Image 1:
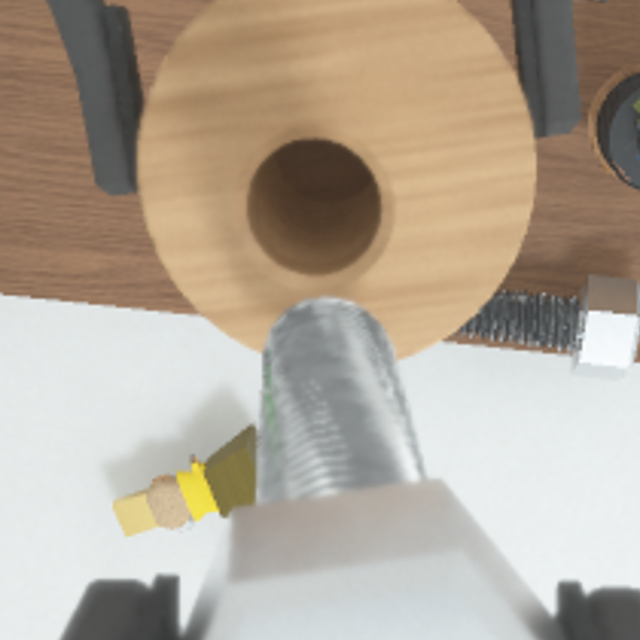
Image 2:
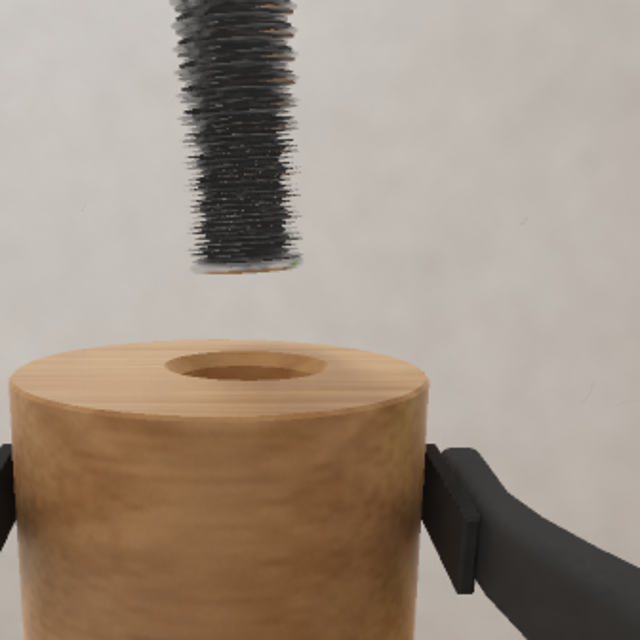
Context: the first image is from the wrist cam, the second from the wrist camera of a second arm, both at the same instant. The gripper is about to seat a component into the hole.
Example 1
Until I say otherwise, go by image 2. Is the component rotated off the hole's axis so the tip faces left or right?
right
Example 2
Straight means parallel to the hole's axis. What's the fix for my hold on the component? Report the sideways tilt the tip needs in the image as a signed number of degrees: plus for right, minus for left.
-3°
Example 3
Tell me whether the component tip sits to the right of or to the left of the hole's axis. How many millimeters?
left, 0.1 mm
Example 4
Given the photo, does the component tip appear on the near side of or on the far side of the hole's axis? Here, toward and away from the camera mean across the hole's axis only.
far side
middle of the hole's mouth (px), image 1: (313, 210)
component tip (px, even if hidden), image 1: (327, 360)
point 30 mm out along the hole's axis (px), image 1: (305, 247)
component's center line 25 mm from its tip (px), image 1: (333, 409)
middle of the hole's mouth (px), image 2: (246, 364)
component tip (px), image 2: (246, 269)
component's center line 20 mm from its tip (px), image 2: (240, 142)
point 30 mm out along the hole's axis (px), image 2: (248, 153)
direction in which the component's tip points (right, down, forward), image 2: [0.06, 0.96, 0.26]
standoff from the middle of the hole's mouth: 12.3 mm
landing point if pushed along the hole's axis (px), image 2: (245, 343)
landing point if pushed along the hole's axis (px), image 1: (330, 340)
